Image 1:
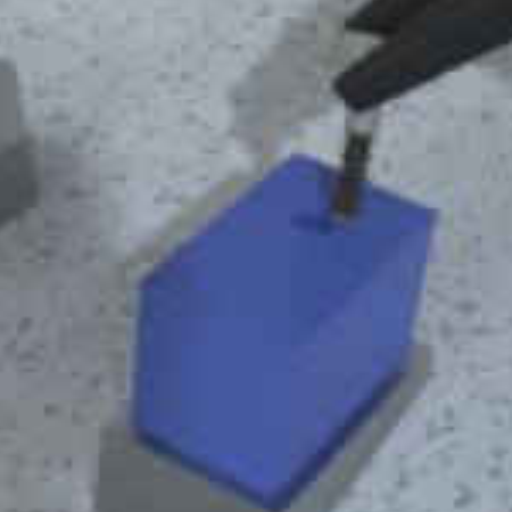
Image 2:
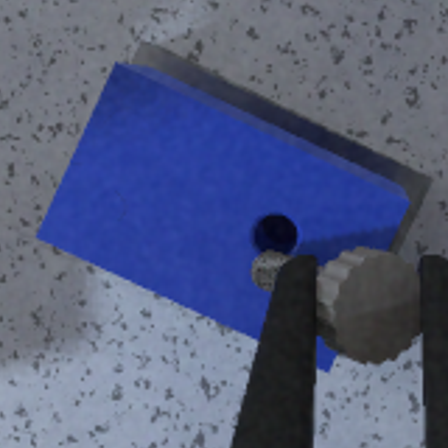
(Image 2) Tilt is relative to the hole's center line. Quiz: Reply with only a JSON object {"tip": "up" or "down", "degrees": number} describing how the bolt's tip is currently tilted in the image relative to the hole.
{"tip": "up", "degrees": 2}
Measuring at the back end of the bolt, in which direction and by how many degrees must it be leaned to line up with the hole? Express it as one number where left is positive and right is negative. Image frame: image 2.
+31°
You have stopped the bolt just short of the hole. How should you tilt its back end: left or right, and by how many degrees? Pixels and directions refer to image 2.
Left, 31°
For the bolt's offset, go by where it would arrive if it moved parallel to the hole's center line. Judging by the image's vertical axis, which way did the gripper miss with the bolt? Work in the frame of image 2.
Down
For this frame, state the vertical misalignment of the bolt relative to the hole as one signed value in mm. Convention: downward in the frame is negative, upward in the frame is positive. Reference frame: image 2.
-3 mm
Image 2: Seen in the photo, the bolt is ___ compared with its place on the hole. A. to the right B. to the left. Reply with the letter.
B
